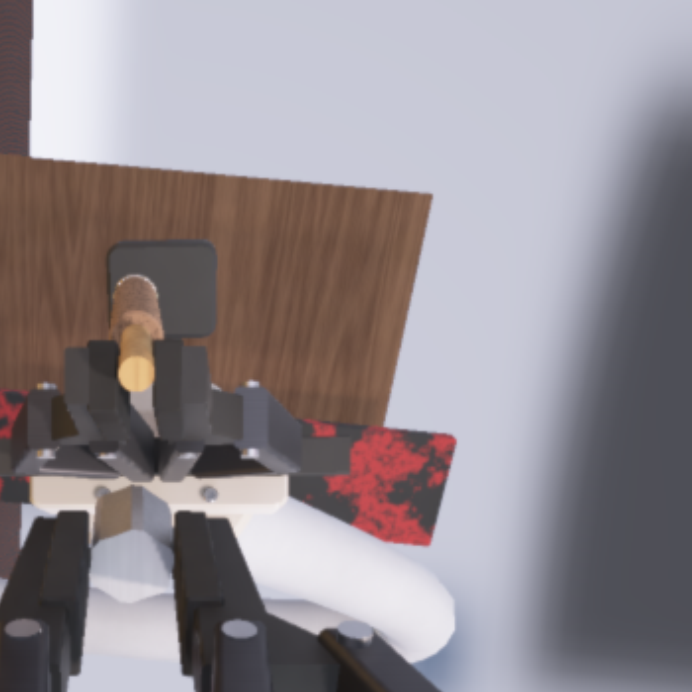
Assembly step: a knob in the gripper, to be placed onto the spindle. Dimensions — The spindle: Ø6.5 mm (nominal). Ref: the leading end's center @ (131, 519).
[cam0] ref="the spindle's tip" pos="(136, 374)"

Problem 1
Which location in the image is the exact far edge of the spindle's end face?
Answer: (136, 391)

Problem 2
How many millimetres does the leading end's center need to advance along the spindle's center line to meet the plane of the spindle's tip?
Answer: Hard to tell from nearly end-on: probably 0 to 5 mm. A look from the side would help.

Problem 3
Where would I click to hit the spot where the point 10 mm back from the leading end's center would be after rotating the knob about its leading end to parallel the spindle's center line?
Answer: (131, 540)

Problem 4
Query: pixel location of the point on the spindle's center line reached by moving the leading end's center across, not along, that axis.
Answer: (136, 375)

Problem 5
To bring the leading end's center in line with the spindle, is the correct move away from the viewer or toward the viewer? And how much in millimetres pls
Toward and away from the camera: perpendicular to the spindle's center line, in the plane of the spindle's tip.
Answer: Toward, 28.0 mm

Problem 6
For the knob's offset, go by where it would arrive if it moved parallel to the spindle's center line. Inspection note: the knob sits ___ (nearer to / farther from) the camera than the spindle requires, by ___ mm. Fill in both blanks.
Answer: Farther from, 28.0 mm

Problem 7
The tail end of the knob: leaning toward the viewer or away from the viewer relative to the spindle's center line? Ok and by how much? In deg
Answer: Away, 8.8°

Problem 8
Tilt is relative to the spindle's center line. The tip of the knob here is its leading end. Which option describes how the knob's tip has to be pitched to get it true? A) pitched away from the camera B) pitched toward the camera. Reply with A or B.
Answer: A

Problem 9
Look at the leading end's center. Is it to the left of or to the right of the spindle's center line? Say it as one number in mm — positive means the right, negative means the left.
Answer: -1.0

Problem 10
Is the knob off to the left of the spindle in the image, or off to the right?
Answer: It's off to the left.
